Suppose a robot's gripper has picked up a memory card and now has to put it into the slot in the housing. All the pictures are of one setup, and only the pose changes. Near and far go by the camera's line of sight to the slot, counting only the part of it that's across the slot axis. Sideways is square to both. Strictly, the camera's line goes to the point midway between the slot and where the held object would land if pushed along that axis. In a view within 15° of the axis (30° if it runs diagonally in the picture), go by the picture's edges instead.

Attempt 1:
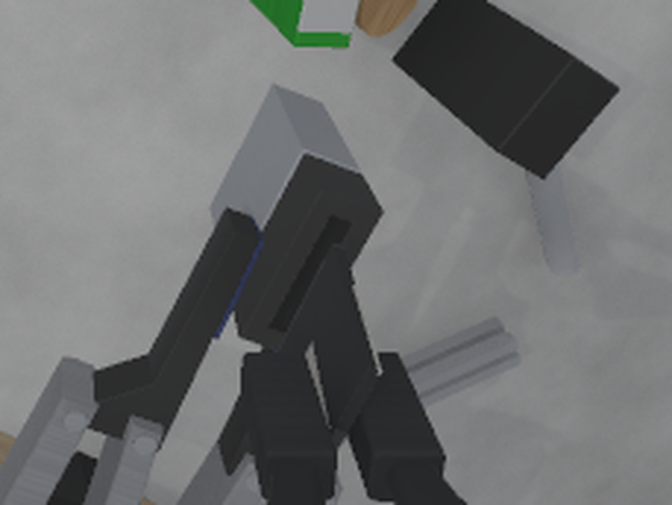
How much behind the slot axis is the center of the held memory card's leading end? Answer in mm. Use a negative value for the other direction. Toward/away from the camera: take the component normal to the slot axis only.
-1

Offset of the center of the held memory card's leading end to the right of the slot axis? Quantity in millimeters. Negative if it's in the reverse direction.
-1

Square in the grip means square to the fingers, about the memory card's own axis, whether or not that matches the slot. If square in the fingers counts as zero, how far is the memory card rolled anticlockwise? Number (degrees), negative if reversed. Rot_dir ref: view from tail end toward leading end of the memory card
-20.1

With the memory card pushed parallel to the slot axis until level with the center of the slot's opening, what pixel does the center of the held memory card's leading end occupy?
(300, 273)

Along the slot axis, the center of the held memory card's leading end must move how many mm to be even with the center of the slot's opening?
7 mm

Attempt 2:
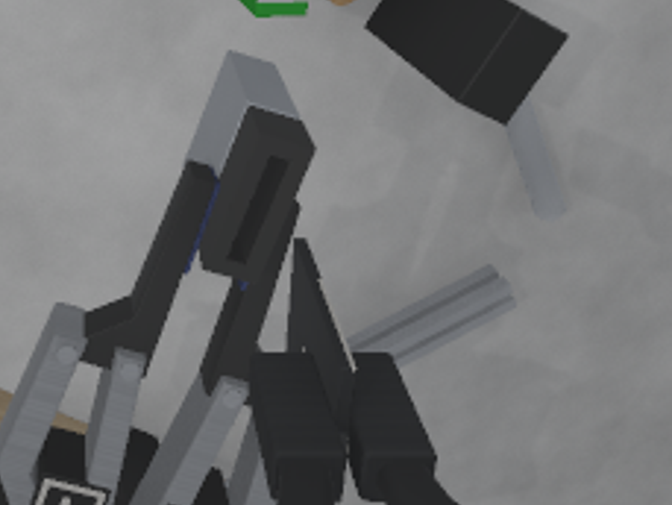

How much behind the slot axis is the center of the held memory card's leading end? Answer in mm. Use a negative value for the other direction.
-2

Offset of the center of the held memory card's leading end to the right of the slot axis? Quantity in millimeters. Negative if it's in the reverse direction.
2

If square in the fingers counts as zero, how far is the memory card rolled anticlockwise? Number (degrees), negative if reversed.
0.0

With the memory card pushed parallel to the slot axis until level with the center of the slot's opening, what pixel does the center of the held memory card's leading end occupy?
(262, 200)

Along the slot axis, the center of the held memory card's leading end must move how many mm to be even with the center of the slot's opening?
32 mm

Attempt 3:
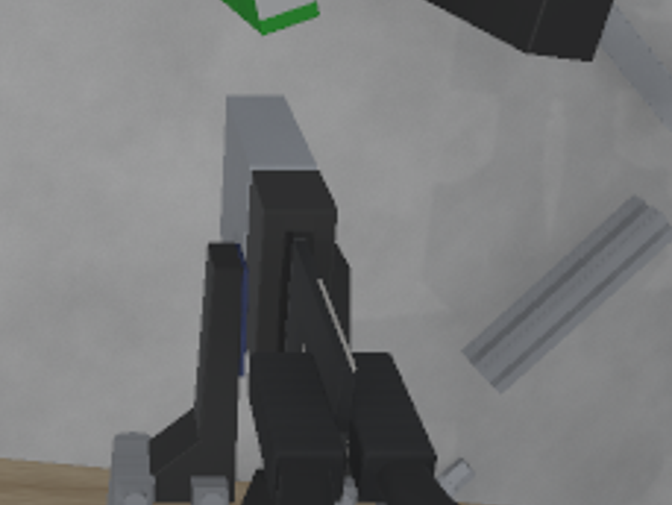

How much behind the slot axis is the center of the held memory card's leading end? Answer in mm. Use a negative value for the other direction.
0

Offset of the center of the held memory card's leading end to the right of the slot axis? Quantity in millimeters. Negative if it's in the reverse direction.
0

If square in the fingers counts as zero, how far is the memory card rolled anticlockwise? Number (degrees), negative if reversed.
0.0

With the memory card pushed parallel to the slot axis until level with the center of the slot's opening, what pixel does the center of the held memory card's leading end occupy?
(294, 296)

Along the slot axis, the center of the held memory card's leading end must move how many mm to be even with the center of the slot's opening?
0 mm

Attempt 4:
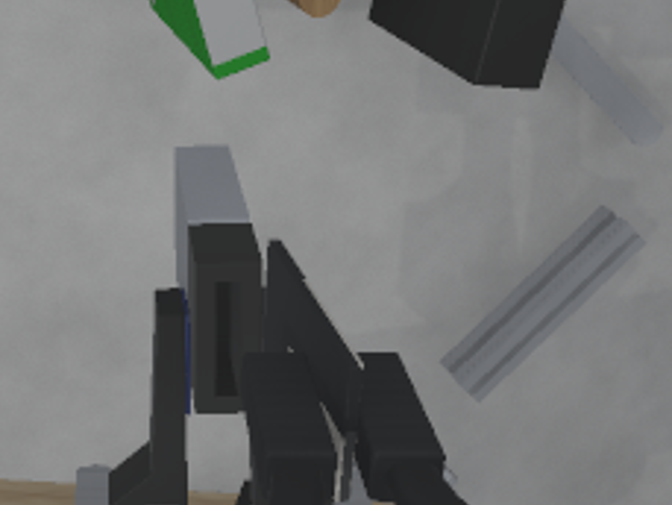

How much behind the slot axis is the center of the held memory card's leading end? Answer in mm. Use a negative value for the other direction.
-15

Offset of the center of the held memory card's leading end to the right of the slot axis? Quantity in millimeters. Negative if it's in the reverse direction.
9

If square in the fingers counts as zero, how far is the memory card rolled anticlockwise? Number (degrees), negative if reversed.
0.0

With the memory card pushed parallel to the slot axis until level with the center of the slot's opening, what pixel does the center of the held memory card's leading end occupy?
(260, 266)

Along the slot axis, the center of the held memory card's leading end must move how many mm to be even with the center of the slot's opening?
9 mm

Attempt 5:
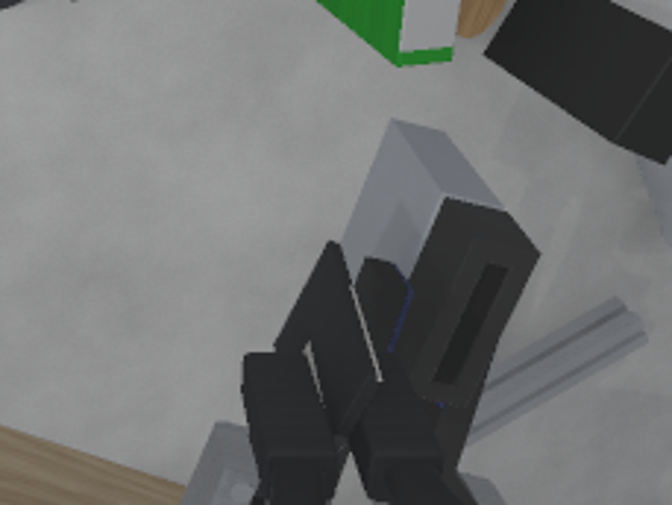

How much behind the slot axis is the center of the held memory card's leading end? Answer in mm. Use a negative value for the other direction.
-20

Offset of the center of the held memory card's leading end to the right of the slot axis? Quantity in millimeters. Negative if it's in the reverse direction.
-24

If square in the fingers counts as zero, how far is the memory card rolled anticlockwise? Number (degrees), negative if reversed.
-19.4

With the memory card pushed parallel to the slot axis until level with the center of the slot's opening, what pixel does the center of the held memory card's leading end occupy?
(304, 291)

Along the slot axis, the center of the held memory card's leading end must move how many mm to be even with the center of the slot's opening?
1 mm

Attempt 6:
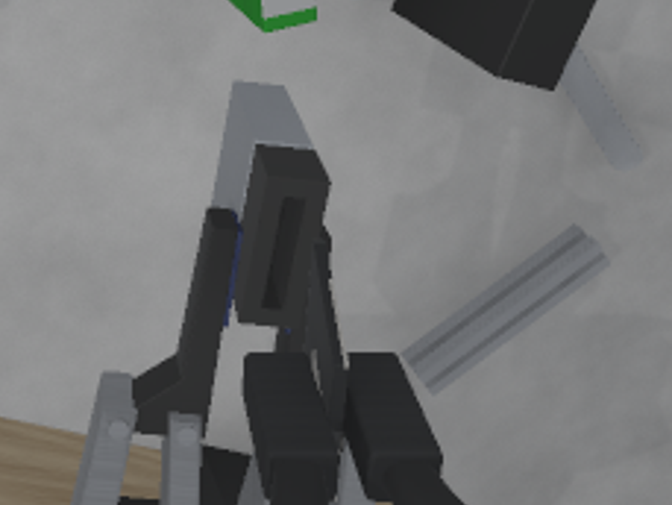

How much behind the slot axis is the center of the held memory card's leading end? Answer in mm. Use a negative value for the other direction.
-5

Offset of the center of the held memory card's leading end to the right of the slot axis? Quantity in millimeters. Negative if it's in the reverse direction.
3

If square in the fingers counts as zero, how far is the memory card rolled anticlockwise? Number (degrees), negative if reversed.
-0.1

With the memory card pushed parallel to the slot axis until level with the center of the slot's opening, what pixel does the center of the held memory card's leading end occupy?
(289, 231)

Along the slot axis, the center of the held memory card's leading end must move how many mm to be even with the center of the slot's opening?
21 mm
